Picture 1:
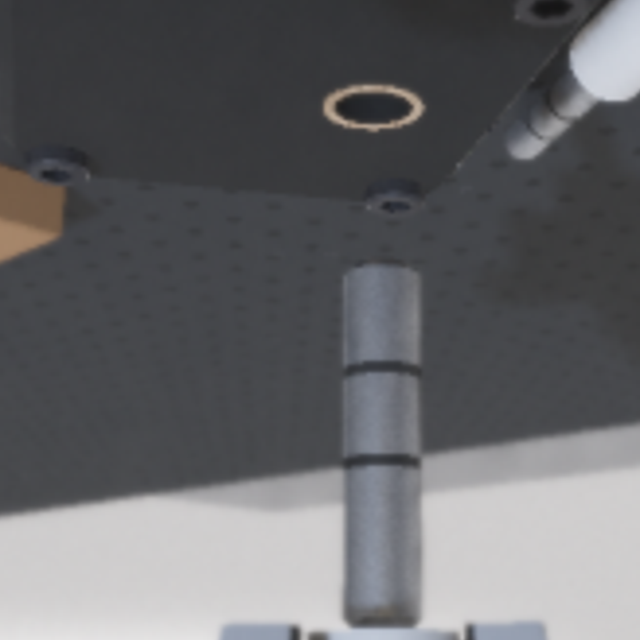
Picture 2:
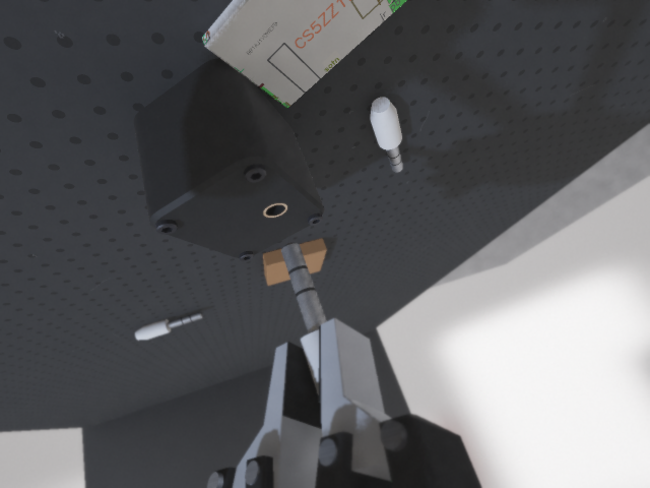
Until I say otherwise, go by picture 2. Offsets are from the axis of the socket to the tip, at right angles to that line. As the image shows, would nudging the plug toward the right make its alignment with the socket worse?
Yes
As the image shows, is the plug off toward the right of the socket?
Yes
